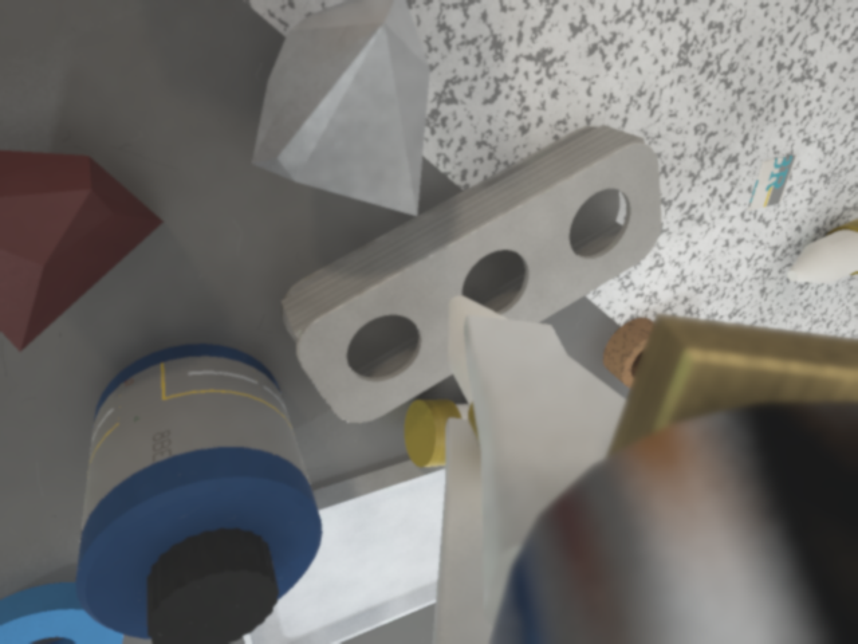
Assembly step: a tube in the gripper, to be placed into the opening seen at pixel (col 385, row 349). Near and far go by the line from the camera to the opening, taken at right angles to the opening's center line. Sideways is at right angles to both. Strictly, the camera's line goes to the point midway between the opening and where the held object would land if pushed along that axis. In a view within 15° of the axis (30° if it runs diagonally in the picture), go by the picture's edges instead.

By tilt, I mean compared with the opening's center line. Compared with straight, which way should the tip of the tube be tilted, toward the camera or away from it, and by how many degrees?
Away from the camera, 8.3°
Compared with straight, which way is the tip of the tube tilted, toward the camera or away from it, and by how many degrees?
Toward the camera, 8.3°
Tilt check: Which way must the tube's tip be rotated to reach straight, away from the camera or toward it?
The tip must be rotated 8.3° away from the camera.
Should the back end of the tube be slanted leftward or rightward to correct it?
It should be slanted rightward.
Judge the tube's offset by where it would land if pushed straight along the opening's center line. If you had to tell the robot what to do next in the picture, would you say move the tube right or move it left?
I'd say move it left.
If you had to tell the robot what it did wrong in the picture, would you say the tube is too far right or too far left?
I'd say it's too far right.
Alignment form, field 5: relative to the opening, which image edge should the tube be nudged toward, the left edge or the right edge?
Left edge
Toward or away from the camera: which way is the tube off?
Toward the camera
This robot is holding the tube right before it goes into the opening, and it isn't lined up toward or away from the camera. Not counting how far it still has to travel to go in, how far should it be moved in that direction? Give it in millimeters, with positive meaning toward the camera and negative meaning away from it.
-4.4 mm
